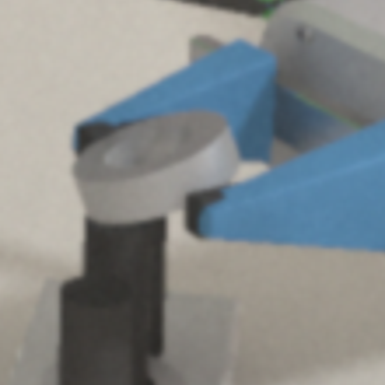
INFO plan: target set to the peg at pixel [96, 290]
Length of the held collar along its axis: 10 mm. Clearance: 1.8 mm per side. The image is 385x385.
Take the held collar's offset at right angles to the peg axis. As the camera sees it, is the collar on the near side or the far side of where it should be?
the near side

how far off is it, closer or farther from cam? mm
closer, 5.3 mm

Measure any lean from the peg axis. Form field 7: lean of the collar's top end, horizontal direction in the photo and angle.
Left, 20.2°

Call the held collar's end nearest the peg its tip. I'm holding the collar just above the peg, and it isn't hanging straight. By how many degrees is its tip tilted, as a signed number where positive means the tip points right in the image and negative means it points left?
20.2°

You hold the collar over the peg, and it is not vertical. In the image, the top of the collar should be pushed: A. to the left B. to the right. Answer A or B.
B

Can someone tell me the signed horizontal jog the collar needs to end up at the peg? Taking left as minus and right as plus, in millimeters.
-13.7 mm

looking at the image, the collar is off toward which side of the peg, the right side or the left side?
the right side

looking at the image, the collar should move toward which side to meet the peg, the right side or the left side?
the left side

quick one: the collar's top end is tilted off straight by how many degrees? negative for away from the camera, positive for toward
-3.1°

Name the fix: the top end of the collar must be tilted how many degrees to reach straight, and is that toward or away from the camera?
3.1 degrees toward the camera
